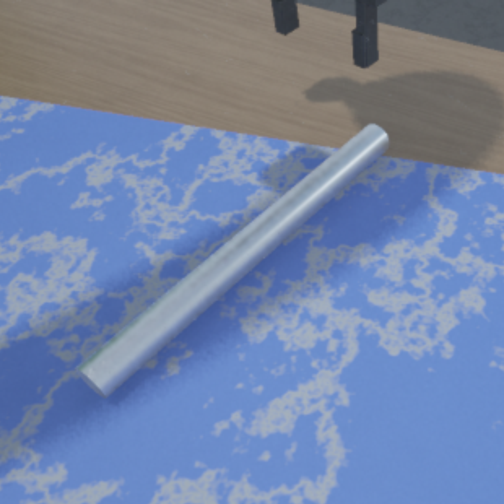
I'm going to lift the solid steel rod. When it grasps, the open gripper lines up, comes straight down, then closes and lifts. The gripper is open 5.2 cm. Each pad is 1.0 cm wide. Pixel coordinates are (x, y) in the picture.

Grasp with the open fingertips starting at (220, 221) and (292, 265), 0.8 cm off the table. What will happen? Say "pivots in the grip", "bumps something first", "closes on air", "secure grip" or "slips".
secure grip
